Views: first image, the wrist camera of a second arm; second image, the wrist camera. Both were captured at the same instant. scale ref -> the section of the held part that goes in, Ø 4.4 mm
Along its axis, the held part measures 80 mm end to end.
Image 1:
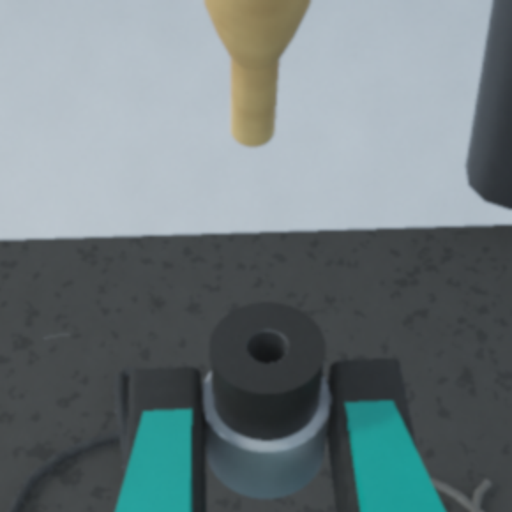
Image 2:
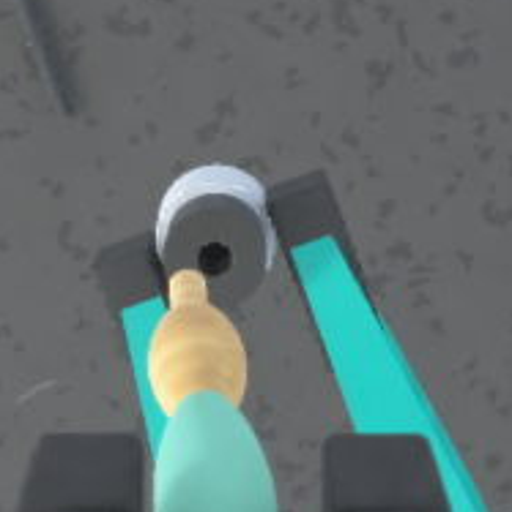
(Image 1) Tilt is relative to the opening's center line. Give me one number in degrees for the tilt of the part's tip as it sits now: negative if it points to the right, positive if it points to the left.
+2°

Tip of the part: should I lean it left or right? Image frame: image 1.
Right.

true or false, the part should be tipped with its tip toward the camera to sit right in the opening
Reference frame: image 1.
true

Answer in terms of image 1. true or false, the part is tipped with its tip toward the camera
false

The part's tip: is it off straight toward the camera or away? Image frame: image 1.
Away, by 9°.

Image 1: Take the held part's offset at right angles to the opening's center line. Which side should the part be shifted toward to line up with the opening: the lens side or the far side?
the lens side

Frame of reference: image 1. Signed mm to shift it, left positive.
-2 mm
